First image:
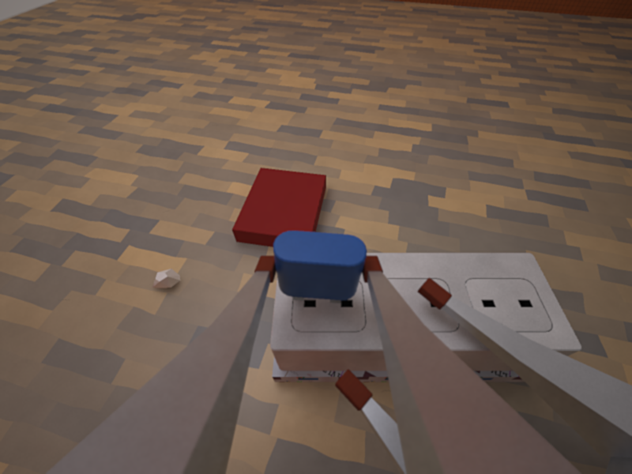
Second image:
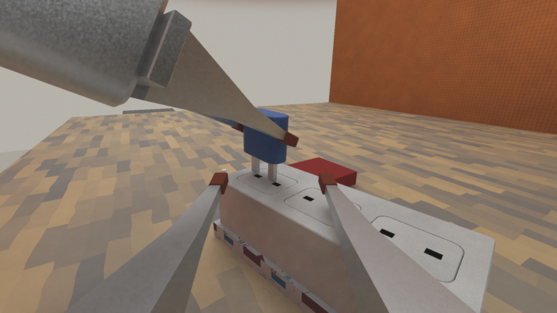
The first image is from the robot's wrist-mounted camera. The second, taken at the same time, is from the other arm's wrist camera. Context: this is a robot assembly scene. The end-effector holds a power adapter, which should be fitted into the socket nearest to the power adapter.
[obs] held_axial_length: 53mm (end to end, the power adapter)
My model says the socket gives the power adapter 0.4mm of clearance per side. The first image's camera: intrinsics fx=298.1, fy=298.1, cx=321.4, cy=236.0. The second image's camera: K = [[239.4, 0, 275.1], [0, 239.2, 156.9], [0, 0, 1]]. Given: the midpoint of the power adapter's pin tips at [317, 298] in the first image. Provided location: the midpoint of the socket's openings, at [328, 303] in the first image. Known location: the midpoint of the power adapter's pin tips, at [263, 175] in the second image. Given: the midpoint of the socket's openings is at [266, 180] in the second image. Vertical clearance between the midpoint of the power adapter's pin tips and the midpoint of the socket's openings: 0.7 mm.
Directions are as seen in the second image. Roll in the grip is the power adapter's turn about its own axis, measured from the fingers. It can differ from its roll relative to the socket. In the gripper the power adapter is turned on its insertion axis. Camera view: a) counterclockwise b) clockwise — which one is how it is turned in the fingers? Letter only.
b
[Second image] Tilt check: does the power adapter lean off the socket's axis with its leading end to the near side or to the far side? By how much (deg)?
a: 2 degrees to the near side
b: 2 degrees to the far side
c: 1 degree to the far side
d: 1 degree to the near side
b
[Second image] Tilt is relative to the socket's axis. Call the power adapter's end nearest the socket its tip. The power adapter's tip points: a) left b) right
a
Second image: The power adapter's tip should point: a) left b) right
b
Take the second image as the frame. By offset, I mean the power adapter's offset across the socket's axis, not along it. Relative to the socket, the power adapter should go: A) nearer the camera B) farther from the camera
A
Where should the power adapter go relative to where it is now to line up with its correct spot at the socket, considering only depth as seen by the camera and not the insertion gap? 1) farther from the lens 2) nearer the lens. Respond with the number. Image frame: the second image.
2
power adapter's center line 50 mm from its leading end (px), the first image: [319, 251]
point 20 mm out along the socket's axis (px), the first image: [329, 287]
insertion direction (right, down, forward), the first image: [0.00, 0.61, 0.79]
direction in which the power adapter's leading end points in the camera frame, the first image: [-0.04, 0.61, 0.79]
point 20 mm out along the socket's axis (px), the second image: [266, 156]
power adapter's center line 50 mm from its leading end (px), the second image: [264, 116]
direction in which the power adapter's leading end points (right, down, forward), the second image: [-0.04, 0.94, 0.35]
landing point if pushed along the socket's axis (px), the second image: [263, 176]
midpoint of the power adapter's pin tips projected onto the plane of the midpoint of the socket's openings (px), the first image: [317, 299]
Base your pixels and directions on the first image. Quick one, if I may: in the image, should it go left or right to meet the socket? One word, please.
right
